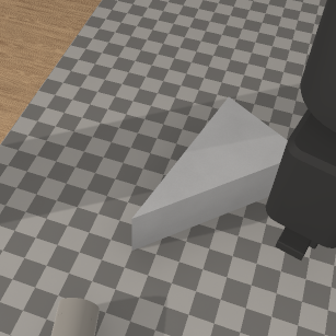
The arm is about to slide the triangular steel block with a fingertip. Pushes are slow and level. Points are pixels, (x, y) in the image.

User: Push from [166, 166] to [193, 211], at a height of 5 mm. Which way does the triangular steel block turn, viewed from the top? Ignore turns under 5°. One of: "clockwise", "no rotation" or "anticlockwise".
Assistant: anticlockwise
